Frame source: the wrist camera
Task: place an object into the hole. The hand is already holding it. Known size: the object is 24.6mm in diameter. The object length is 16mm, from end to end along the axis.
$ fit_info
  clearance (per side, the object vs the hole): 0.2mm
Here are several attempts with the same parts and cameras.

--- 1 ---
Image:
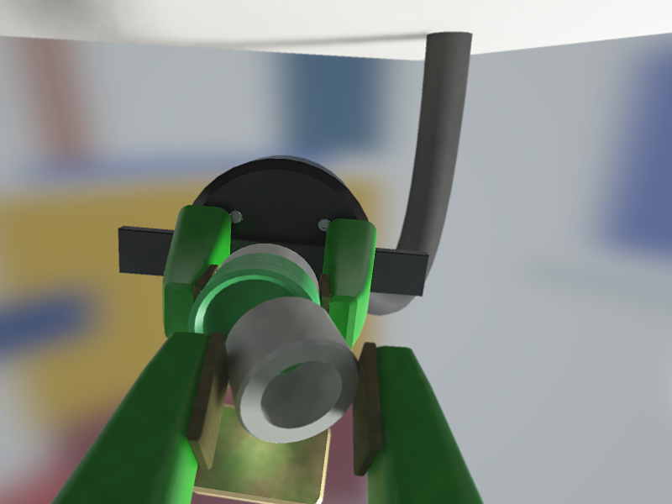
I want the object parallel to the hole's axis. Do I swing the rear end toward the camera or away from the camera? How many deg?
Toward, 6 deg
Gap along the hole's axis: 7.2 mm

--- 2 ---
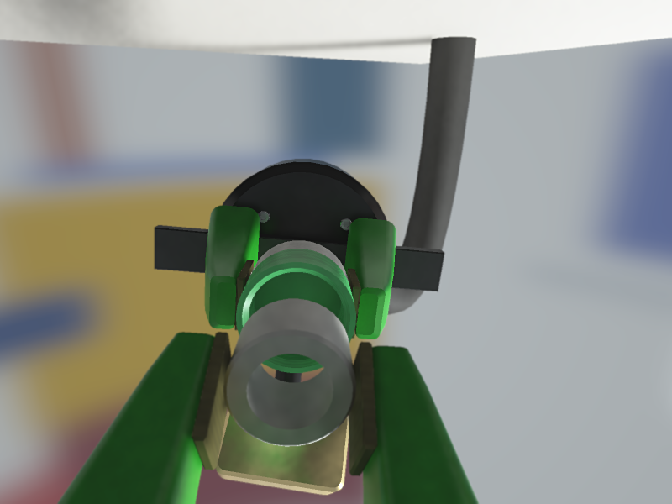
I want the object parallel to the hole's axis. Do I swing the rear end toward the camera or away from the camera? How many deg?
0 deg
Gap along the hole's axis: 16.8 mm

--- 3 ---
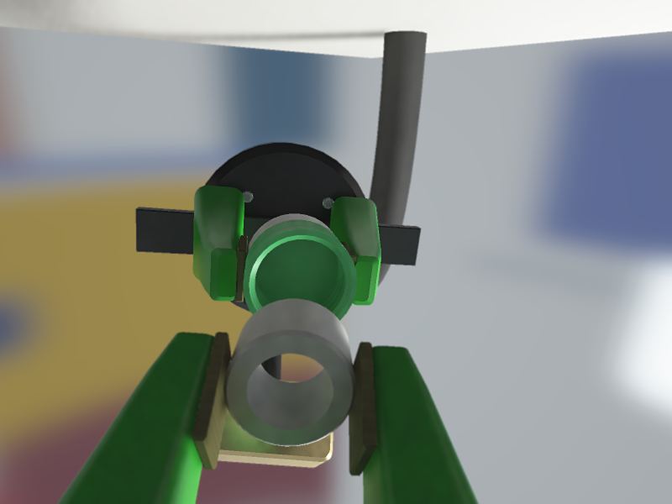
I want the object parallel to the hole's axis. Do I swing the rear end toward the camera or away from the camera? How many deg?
Away, 1 deg
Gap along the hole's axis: 23.7 mm

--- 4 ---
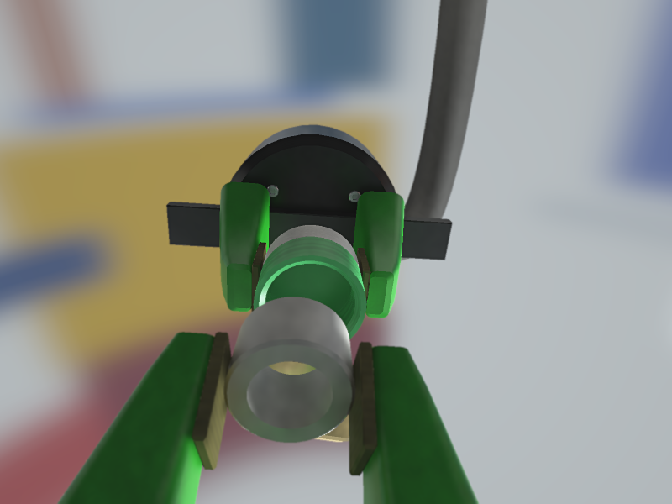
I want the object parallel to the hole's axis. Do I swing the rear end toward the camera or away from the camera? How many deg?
0 deg
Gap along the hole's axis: 23.1 mm

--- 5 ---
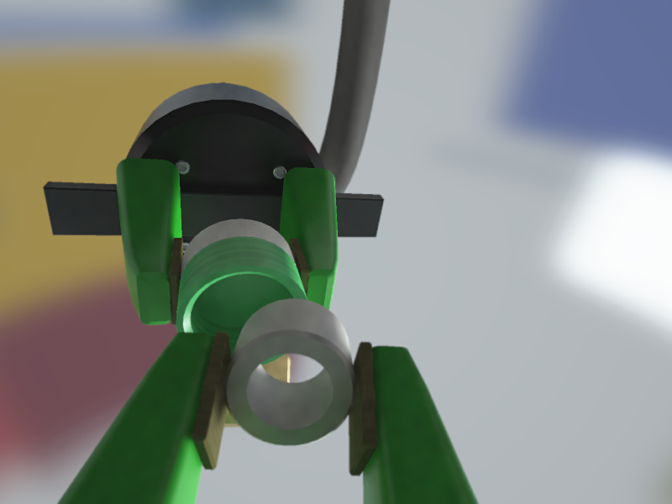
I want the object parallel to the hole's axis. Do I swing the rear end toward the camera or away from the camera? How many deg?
Away, 17 deg
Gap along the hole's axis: 12.0 mm

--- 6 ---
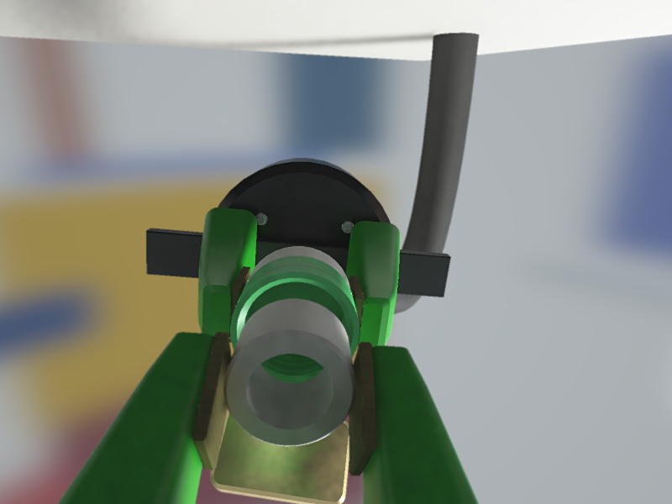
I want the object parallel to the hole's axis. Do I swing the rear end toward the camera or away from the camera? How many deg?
0 deg
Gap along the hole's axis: 8.8 mm

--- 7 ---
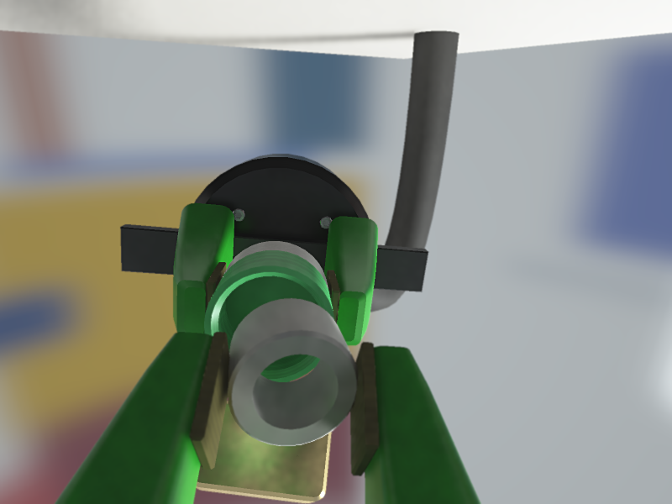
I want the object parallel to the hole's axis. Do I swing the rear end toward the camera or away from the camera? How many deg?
0 deg
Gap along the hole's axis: 9.4 mm
